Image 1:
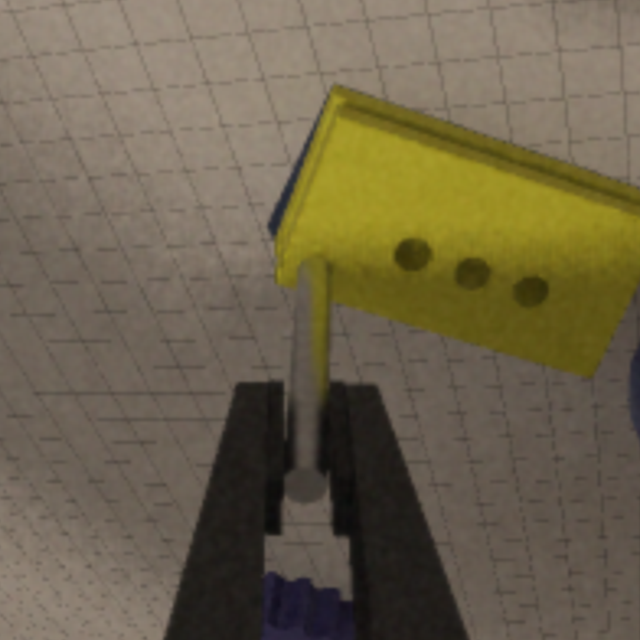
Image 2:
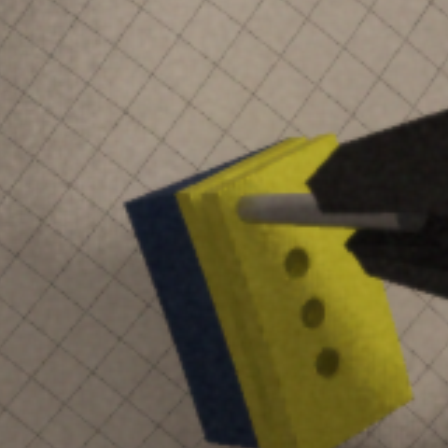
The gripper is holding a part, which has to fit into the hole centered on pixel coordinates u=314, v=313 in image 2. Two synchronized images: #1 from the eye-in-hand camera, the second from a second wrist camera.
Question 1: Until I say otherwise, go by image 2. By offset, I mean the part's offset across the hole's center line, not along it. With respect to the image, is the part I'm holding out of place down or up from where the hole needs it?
up

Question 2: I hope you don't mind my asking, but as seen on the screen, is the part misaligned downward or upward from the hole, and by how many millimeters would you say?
Upward, 18.2 mm

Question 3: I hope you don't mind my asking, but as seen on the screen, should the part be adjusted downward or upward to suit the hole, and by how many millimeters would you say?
Downward, 18.2 mm

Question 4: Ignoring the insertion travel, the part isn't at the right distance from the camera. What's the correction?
Move it farther from the camera.

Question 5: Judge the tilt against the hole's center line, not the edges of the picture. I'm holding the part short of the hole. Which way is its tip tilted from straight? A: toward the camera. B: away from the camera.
B

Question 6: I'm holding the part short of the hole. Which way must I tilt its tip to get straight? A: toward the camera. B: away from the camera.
A
